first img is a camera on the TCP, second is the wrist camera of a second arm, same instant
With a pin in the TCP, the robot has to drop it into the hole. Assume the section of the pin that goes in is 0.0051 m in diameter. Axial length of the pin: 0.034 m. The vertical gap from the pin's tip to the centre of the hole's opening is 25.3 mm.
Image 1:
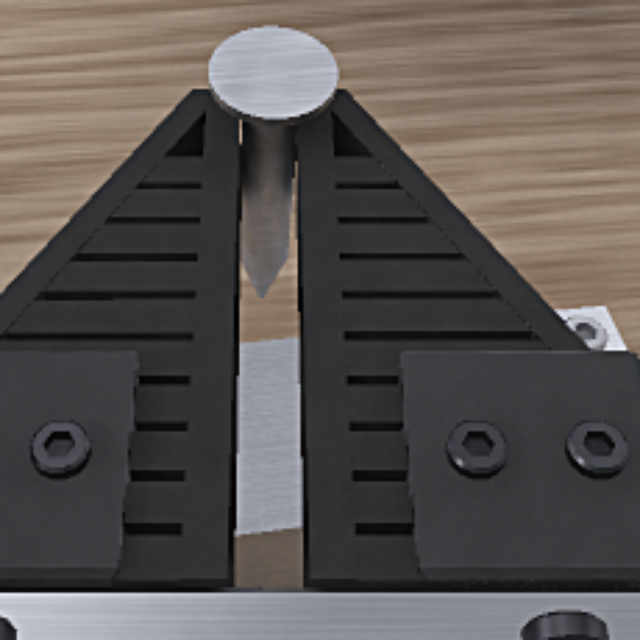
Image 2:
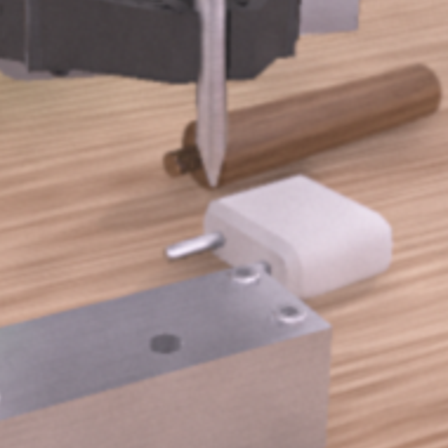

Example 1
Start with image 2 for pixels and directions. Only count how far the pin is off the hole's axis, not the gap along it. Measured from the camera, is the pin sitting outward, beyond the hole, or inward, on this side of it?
Outward
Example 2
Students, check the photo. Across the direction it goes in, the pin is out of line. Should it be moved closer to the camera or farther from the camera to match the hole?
Closer
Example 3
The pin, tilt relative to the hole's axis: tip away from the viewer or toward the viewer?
Toward
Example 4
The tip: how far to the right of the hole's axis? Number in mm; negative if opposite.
8.8
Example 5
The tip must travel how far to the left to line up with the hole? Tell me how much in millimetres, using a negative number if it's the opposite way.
8.8
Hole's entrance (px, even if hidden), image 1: [338, 386]
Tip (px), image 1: [261, 295]
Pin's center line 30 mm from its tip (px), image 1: [271, 102]
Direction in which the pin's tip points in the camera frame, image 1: [-0.03, 0.65, 0.76]
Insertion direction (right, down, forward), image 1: [-0.06, 0.74, 0.67]
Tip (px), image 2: [213, 185]
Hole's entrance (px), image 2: [165, 343]
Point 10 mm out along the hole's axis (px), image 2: [163, 293]
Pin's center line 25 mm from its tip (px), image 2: [210, 38]
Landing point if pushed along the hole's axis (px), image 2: [214, 312]
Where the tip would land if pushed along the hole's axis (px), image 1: [249, 433]
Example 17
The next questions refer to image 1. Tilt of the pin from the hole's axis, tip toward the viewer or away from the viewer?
Away
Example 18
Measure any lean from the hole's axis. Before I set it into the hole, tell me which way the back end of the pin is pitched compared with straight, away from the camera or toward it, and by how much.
Toward the camera by 7.0°
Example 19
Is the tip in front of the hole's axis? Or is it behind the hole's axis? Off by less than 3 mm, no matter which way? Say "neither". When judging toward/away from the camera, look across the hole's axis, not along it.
In front
